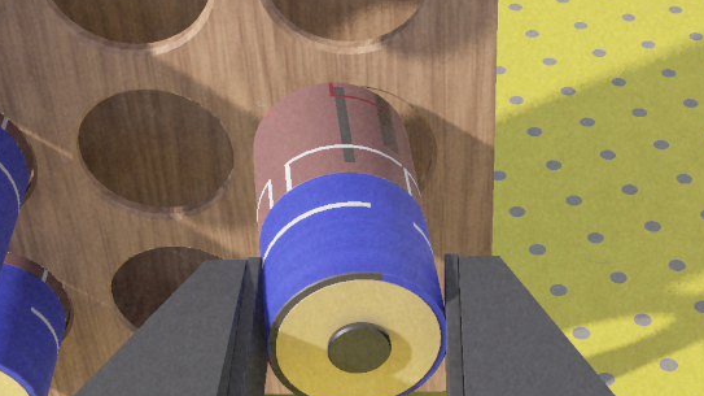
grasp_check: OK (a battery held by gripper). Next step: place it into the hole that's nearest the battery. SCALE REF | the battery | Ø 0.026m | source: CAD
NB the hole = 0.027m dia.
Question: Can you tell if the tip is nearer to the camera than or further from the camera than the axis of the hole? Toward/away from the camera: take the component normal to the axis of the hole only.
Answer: Nearer

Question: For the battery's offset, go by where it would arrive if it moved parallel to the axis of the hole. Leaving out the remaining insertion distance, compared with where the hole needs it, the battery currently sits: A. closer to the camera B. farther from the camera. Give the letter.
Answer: A

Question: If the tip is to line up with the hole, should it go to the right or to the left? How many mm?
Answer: 4.2 mm right

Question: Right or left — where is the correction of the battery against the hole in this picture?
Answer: Right

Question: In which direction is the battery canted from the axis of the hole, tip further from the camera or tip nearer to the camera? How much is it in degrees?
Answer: 3.8 degrees further

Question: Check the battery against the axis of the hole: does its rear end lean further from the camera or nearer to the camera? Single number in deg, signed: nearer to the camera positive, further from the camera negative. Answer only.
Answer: 3.8

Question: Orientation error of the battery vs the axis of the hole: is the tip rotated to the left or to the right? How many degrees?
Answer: 6.6 degrees left

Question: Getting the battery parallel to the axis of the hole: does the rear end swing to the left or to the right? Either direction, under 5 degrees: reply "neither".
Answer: Left
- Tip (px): x=331, y=148
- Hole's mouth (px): x=355, y=154
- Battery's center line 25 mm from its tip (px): x=343, y=238
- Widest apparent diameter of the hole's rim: 155 px
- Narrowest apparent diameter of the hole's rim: 123 px
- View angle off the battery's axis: 33.9 degrees
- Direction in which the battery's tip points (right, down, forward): [-0.15, -0.64, 0.75]

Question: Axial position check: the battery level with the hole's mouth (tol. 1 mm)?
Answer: No
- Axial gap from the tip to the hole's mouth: 6.0 mm
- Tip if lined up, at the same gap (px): x=354, y=175
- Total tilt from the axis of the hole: 7.6 degrees
